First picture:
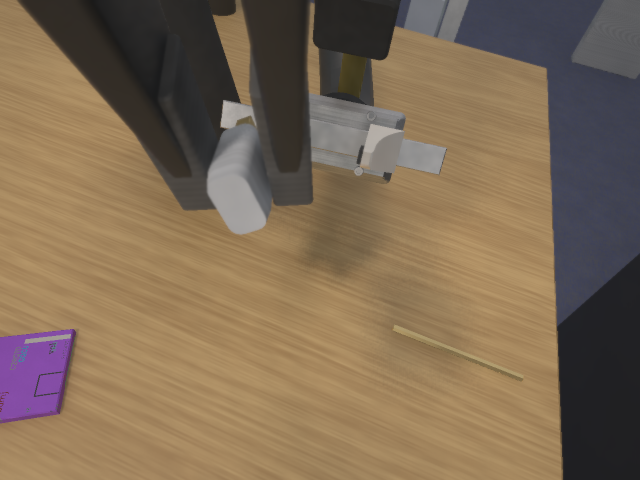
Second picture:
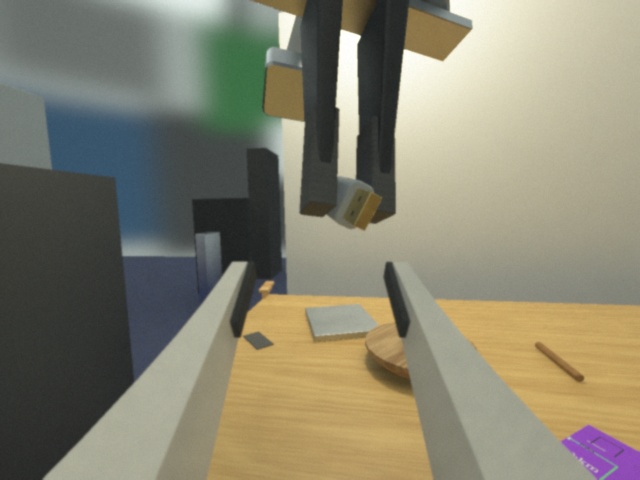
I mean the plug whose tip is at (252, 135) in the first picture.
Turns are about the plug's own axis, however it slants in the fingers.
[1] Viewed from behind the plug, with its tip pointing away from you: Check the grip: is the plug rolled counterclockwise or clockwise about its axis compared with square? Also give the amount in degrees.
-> Counterclockwise, 17°
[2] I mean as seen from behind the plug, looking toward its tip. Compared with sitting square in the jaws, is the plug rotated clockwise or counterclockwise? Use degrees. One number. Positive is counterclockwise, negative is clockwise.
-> +17
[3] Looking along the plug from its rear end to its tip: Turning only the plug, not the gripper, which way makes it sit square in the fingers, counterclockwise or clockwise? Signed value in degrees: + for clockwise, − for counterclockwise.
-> +17
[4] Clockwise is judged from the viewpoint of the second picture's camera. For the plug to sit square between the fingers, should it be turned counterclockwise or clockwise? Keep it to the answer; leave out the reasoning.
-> Counterclockwise
